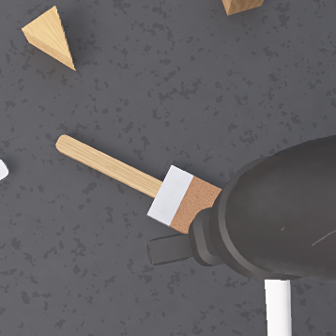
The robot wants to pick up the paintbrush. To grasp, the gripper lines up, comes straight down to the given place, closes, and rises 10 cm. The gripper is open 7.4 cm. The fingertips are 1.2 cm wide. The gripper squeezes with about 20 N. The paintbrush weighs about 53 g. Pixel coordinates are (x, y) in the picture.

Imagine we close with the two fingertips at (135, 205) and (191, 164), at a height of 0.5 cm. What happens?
It's held firmly, and lifts cleanly.
